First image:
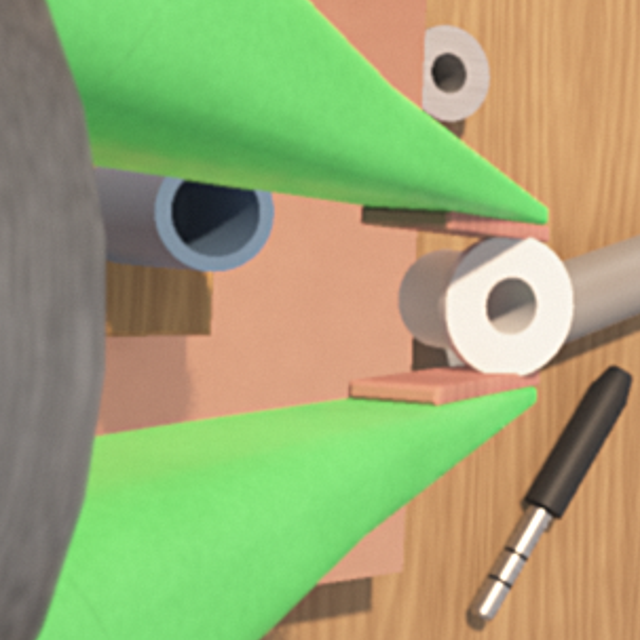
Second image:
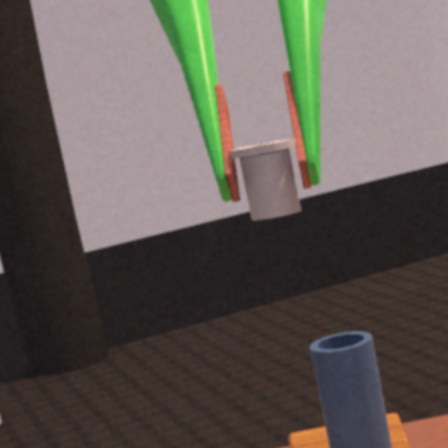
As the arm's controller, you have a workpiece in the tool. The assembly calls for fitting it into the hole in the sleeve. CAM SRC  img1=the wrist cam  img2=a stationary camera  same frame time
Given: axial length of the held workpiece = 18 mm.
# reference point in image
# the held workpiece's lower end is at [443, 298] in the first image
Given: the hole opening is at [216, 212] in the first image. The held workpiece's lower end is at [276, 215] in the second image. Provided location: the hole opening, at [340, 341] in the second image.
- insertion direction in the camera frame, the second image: [0.17, 0.94, 0.30]

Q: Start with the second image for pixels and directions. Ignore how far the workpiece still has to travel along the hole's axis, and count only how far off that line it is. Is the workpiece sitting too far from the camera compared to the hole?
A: No

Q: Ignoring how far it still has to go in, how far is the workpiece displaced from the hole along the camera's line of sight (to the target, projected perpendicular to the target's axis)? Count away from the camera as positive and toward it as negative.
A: -14.2 mm
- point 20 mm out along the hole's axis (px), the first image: [276, 212]
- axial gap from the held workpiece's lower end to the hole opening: 40.9 mm

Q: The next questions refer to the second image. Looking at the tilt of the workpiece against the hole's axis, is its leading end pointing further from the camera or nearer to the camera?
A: nearer

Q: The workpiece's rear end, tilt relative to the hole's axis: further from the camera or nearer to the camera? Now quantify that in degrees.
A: further, 5°

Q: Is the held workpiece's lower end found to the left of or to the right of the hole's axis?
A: left

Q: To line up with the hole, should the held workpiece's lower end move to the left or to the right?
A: right
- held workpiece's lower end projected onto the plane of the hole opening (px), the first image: [303, 285]
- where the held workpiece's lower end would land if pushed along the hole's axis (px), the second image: [306, 362]
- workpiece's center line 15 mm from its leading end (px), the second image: [265, 157]
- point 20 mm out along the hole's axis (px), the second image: [327, 273]

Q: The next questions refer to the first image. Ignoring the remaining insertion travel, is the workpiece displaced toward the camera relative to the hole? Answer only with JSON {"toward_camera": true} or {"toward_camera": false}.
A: {"toward_camera": false}
